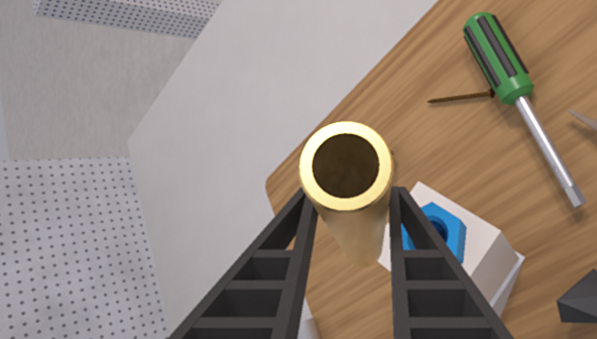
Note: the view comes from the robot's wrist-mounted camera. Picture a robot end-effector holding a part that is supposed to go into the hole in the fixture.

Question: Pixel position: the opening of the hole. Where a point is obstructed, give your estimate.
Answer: (427, 235)
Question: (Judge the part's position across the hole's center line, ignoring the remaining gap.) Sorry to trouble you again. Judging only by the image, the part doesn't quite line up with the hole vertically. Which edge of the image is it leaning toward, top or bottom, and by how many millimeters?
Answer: Bottom, 13.2 mm
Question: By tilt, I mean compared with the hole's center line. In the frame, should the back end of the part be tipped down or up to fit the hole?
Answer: up
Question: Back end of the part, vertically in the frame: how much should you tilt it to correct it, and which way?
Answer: 14°, up
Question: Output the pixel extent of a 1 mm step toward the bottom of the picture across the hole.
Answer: 2.0
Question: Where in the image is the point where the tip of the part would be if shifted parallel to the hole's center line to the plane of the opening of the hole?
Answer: (392, 268)
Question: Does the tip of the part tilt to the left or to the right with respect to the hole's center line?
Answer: Left
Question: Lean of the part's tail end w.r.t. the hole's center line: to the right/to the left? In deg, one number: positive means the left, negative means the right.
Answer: -24
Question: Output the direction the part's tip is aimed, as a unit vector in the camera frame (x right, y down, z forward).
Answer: [0.00, 0.32, 0.95]
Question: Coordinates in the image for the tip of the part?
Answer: (363, 247)
